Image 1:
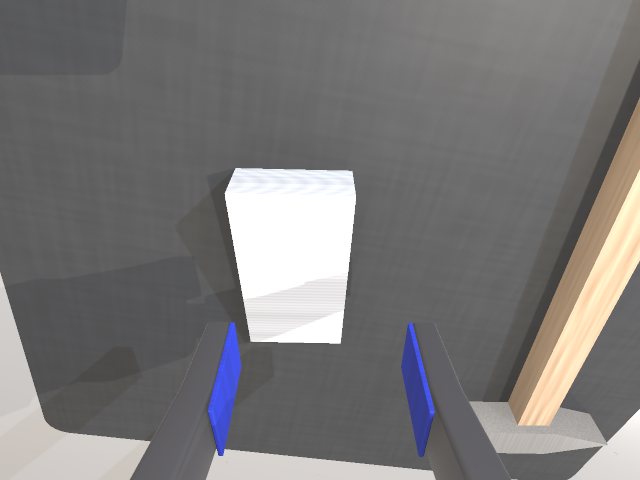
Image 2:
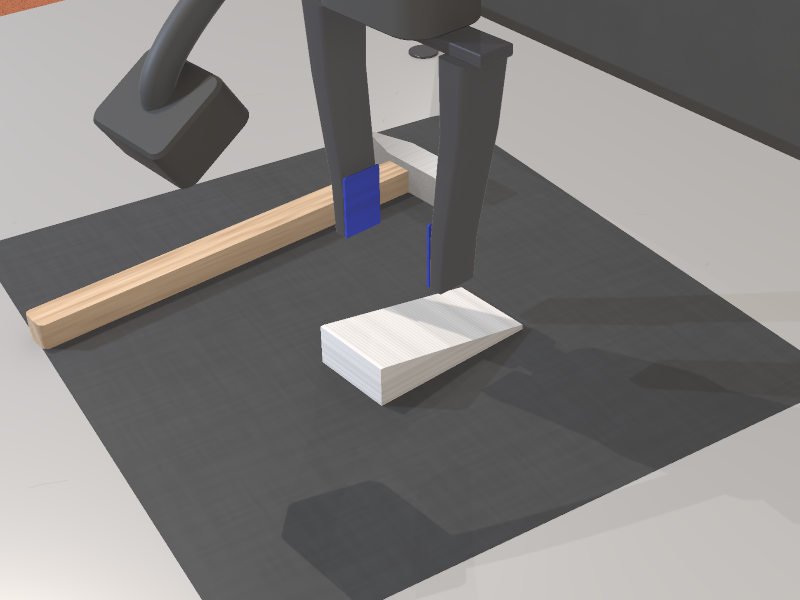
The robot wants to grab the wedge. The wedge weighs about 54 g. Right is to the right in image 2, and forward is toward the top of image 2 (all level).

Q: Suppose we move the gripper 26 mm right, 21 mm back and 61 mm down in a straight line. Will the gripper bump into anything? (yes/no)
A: yes
